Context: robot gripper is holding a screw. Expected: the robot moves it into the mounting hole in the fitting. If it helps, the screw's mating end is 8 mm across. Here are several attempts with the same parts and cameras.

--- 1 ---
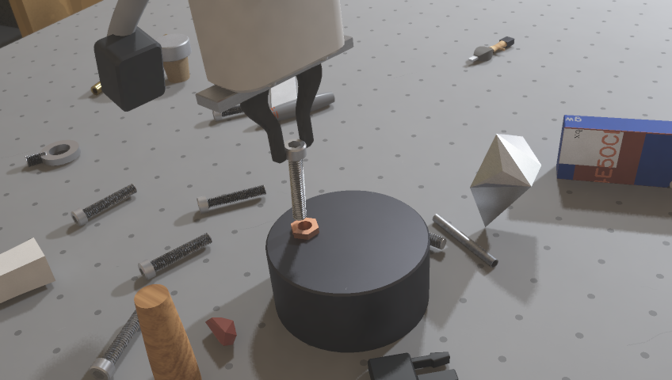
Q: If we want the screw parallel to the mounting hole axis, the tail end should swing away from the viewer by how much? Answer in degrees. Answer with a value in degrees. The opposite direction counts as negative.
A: 2

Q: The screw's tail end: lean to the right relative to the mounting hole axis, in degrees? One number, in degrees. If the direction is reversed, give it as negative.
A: 2

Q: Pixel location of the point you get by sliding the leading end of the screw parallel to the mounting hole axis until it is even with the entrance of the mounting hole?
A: [300, 222]

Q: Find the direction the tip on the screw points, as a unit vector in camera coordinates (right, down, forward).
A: [0.03, 0.79, 0.61]

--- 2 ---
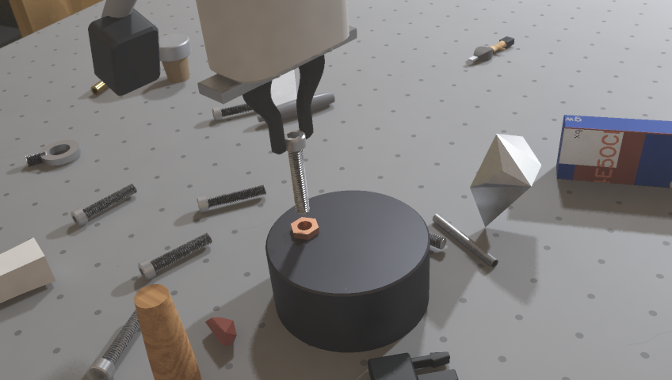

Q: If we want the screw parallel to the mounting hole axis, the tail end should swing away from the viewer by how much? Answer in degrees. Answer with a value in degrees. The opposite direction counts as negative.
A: 0

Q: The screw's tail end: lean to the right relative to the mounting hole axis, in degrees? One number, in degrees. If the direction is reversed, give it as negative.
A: 0

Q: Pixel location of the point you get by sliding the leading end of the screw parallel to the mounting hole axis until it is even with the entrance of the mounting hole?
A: [304, 225]

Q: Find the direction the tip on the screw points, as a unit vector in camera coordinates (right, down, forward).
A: [0.08, 0.81, 0.58]

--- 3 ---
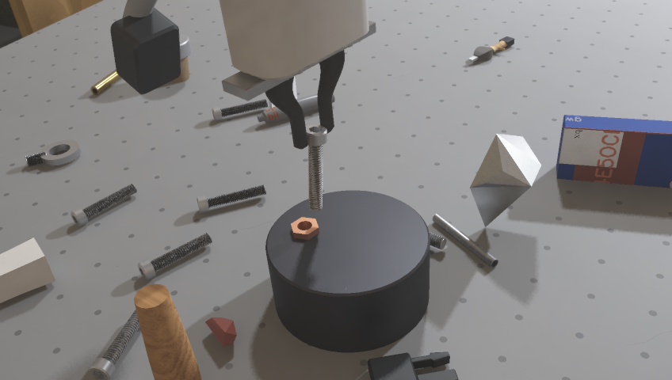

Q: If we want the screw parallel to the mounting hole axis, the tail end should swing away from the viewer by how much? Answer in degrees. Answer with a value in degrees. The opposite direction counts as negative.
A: -2

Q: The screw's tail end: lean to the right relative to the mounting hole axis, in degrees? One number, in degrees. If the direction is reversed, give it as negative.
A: 5

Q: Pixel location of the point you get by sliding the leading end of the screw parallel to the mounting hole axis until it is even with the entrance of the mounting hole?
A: [317, 221]

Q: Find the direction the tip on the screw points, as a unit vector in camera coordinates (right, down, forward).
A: [-0.01, 0.84, 0.55]

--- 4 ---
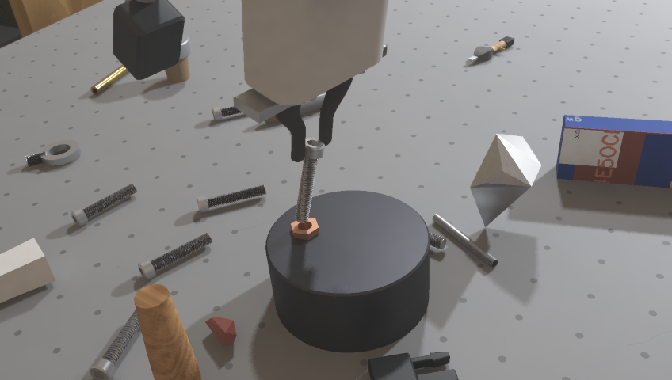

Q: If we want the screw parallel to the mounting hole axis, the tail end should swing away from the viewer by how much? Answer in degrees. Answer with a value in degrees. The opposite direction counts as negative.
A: -2

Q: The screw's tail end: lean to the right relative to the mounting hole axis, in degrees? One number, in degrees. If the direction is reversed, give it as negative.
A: 13

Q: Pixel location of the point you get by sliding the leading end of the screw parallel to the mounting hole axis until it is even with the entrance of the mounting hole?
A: [302, 224]

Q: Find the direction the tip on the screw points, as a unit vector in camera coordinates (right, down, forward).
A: [-0.15, 0.84, 0.53]

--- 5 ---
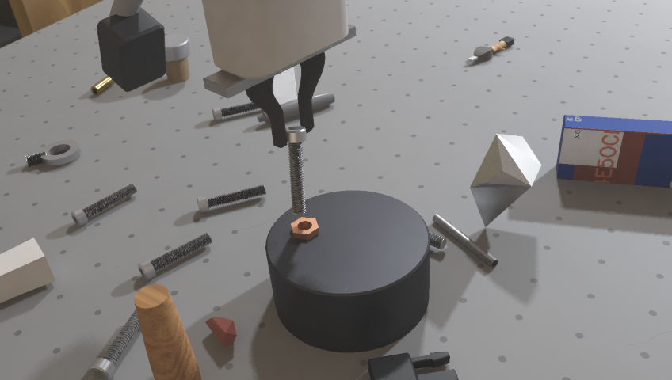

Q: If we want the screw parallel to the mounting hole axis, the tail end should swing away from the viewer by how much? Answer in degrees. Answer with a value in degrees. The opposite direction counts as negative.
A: -13

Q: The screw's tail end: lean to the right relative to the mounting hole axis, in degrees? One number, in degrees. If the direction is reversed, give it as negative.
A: 4

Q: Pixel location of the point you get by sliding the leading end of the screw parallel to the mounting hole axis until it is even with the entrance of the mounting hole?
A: [300, 223]

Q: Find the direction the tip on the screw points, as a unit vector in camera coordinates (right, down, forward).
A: [0.03, 0.93, 0.38]

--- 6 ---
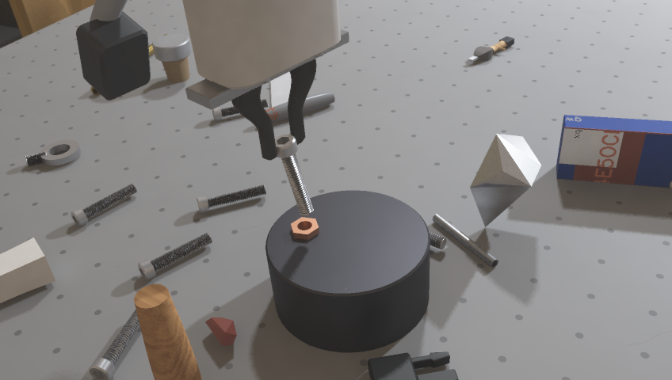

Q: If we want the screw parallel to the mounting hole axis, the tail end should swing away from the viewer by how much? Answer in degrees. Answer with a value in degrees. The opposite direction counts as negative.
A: 4

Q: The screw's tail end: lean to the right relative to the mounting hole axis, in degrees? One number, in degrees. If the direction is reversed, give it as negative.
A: -9

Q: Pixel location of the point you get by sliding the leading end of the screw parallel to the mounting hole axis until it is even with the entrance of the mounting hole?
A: [308, 228]

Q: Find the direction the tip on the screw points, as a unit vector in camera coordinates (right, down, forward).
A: [0.22, 0.74, 0.63]

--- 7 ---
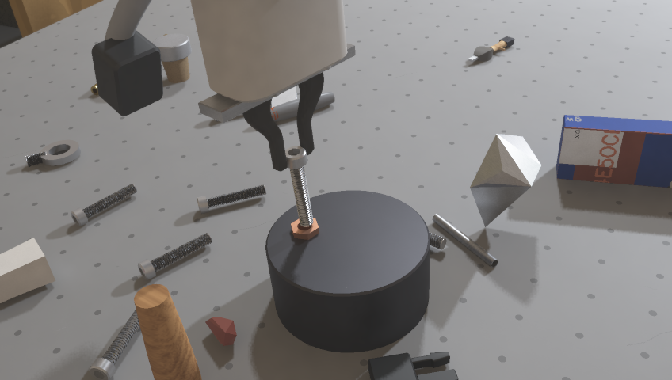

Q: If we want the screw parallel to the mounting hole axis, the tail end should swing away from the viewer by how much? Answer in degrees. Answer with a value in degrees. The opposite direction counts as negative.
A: 3

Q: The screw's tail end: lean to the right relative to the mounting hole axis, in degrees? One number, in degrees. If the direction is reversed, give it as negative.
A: -2

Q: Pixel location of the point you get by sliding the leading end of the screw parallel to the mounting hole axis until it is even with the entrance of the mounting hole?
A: [306, 224]

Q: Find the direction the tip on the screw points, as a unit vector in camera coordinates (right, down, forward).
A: [0.11, 0.78, 0.62]

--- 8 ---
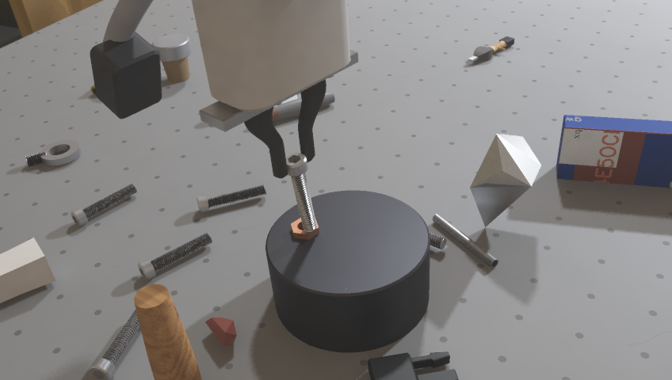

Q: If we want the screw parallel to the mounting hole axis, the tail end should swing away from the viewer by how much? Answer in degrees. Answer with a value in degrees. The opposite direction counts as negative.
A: 4

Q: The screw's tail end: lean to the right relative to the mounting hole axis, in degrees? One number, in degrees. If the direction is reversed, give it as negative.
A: -5

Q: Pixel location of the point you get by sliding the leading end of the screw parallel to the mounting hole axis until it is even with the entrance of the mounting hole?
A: [310, 228]

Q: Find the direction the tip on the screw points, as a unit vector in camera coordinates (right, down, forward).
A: [0.15, 0.75, 0.65]
